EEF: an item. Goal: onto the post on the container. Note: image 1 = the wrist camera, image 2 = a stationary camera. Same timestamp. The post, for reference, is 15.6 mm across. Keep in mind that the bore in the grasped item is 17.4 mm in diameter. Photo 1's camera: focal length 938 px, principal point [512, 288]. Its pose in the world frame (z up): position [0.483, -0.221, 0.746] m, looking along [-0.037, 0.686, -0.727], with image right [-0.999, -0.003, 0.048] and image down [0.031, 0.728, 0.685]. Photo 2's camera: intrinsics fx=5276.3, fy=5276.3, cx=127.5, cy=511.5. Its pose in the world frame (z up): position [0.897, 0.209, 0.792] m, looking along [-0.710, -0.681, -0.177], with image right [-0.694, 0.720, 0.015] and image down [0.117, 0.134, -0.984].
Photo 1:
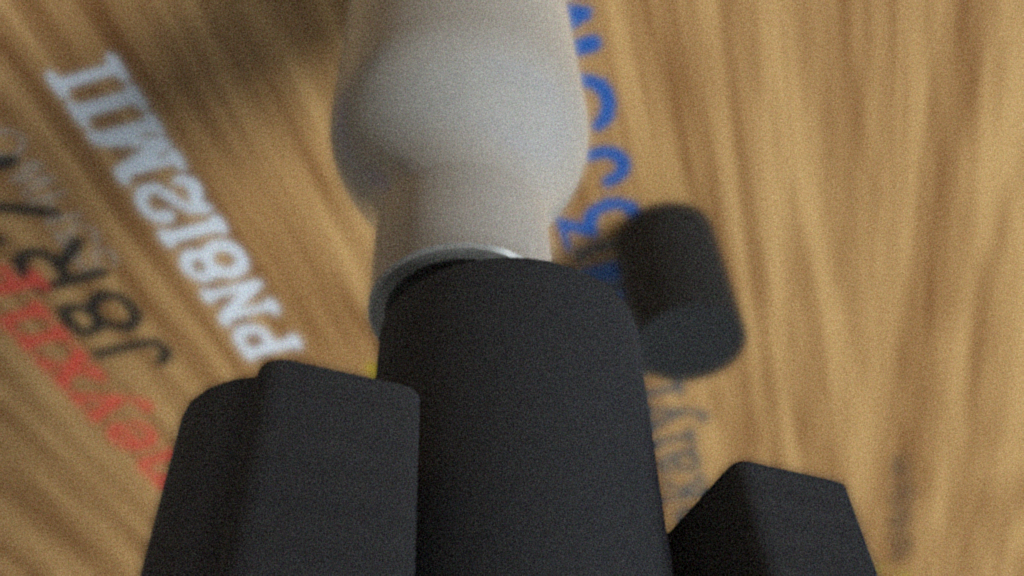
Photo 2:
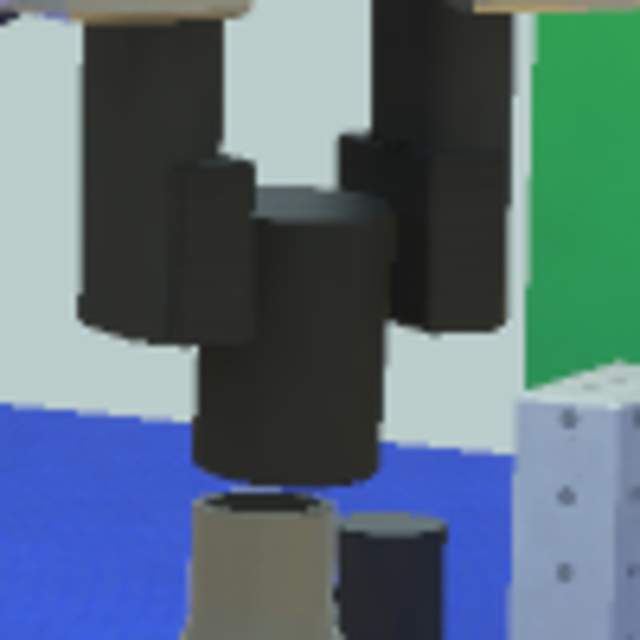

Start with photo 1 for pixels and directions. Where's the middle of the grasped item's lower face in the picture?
[508, 345]

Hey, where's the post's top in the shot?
[463, 317]

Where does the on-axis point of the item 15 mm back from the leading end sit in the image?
[512, 516]

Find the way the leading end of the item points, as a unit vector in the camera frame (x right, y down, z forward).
[-0.02, -0.74, 0.68]

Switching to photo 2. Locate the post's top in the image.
[263, 502]

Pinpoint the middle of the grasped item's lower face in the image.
[285, 466]

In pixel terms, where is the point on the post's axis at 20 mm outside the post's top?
[267, 317]

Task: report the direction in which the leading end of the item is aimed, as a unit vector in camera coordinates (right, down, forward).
[-0.05, 0.97, 0.24]

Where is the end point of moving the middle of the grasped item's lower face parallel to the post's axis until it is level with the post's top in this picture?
[284, 498]

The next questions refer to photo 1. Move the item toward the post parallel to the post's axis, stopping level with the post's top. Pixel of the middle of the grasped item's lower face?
[506, 314]

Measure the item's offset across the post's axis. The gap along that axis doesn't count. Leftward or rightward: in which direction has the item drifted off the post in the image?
Rightward

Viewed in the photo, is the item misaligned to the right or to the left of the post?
Right

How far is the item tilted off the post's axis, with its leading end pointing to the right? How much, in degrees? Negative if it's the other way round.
+2

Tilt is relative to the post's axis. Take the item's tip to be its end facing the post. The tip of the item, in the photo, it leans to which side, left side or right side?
right

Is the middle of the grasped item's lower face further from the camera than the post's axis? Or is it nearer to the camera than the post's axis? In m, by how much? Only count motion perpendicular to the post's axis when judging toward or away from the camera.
0.000 m

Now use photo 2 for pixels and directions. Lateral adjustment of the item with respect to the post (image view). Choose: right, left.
Left
